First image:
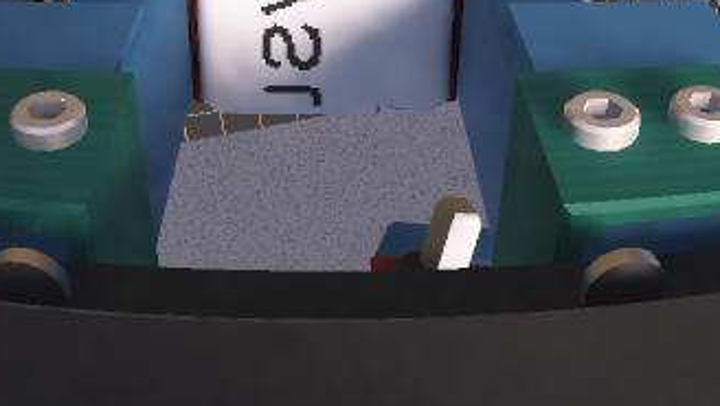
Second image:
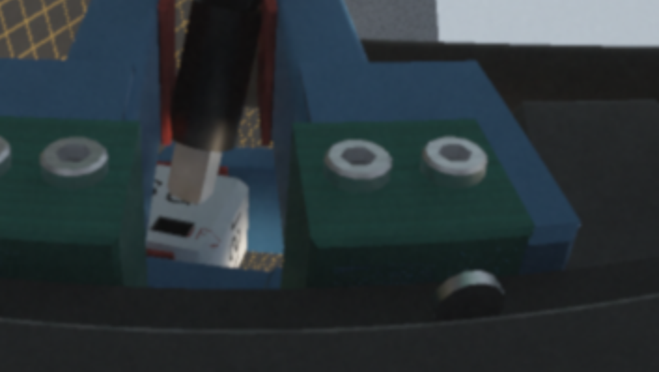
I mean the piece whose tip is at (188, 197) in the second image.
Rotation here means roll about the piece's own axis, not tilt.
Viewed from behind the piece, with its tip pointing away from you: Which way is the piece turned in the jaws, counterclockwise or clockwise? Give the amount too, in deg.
Clockwise, 27°
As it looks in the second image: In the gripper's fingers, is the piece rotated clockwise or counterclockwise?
Clockwise
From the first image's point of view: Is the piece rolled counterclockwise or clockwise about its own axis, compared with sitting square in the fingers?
Counterclockwise
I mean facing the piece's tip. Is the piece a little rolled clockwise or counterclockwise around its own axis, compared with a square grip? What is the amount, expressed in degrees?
Counterclockwise, 27°
